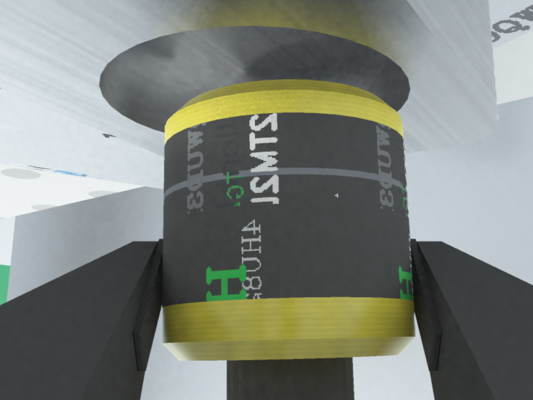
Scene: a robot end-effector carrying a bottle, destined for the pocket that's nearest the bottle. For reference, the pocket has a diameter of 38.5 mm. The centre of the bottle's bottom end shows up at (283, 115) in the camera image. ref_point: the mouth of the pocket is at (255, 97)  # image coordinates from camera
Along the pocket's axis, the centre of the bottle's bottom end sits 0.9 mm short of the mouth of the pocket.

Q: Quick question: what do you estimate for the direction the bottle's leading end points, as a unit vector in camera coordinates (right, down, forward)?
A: [-0.02, -0.97, 0.22]
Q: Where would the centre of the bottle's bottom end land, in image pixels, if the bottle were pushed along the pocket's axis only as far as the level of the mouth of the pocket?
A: (283, 109)
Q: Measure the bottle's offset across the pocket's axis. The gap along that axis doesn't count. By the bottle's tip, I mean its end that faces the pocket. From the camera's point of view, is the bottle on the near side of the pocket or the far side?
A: The far side.
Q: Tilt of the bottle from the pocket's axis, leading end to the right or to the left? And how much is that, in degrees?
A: 1.5 degrees left
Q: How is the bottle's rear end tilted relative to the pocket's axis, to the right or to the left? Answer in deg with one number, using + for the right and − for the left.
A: 1.5
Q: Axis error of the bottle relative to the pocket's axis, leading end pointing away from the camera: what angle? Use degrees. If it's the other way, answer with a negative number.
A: -2.6
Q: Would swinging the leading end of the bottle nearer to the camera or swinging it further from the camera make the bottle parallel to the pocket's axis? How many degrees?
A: 2.6 degrees further
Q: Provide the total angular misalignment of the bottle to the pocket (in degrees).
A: 3.0
